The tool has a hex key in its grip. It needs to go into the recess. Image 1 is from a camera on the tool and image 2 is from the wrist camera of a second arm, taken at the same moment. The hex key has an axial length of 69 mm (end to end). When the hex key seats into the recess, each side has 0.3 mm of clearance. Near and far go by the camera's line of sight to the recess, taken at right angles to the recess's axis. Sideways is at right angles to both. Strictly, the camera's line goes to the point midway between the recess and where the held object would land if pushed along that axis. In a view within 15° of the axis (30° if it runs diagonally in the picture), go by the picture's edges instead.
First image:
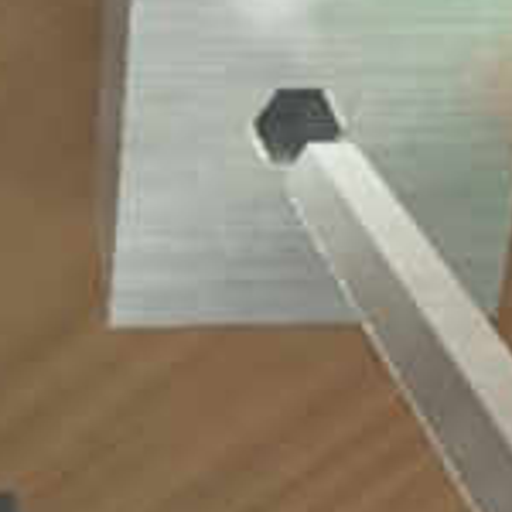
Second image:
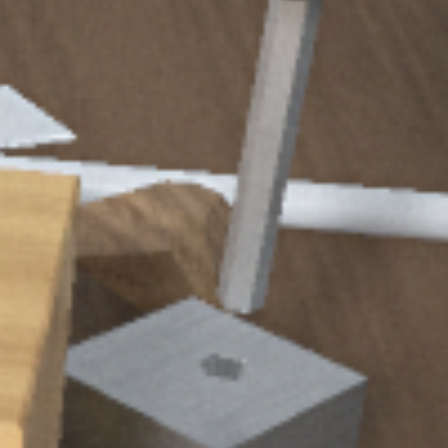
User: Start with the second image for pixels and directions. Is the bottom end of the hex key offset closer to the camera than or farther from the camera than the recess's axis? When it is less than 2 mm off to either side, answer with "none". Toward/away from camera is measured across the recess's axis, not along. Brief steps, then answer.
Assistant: The second image: tip at (239, 303), recess at (225, 366)
The first image: tip at (325, 178), recess at (297, 128)
Let g be the gap along the axis, d the offset away from the second image's camera, and s the offset to the right in the second image
s ≈ 0.7 mm
In the second image it looks 8.2 mm out along the axis: 0.89 g + 0.46 d = 8.2
In the first image it looks 0.3 mm across the axis (right is positive): -0.99 d - 0.14 s = 0.3
Solving: g = 9.4 mm, d = -0.4 mm
Final answer: none
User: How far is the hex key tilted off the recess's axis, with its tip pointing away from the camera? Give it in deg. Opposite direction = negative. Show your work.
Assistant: If it were straight, the hex key would be seen about 65° from end-on
It's seen about 60° from end-on
Its rear end leans 65 - 60 = 5° closer to the camera, so its tip points farther from the camera
Final answer: 5
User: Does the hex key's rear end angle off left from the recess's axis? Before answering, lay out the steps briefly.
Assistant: Tip at (239, 303)
30 mm back along its center line: (280, 85)
If it were straight, that would be at (268, 77)
The difference has a component of 12.1 px right
At about 8.48 px/mm, that's 12.1 / 8.48 = 1.4 mm
Its rear end leans asin(1.4 / 30) = 3° that way, so its tip points left
Final answer: No
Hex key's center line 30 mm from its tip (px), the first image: (478, 409)
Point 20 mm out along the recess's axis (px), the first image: (361, 270)
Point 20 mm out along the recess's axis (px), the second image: (244, 224)
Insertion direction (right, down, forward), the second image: [-0.08, 0.90, 0.44]
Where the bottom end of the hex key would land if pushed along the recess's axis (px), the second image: (230, 369)
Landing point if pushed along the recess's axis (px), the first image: (297, 118)
